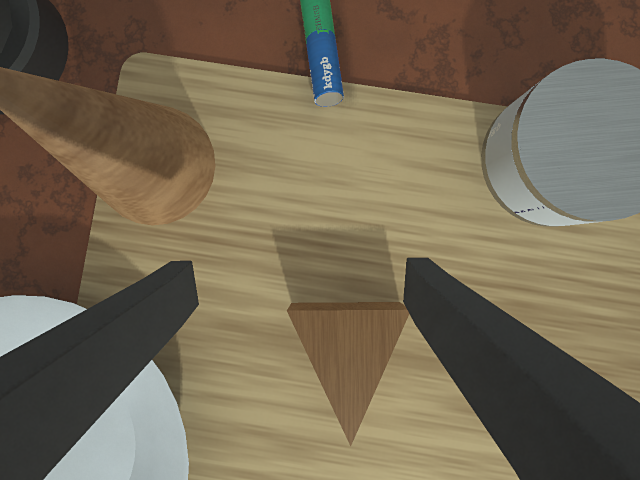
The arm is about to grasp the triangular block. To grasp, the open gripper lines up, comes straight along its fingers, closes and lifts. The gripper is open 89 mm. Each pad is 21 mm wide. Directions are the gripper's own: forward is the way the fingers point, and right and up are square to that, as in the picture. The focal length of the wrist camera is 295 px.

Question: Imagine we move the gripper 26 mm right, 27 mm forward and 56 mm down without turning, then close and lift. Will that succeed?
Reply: Yes.
